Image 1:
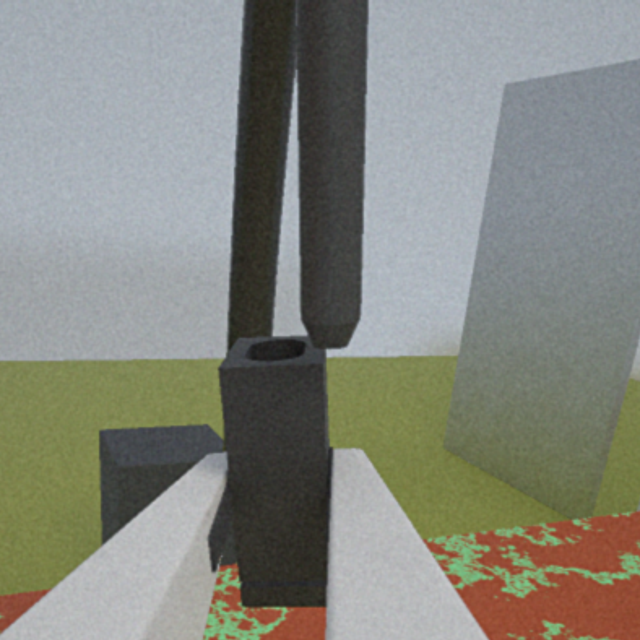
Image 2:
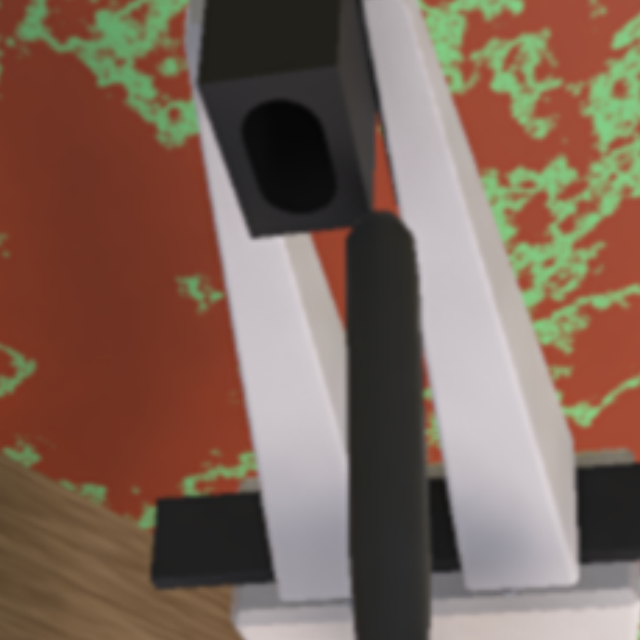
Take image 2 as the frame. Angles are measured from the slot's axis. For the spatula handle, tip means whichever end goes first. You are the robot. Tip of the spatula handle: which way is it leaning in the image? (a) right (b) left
b

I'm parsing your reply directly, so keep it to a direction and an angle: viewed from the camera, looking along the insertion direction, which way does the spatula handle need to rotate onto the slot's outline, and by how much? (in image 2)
counterclockwise 3°

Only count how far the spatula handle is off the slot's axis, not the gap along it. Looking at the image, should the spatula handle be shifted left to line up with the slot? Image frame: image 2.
Yes

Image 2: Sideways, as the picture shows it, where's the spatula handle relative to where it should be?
Too far right

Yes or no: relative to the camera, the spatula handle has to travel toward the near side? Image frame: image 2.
Yes
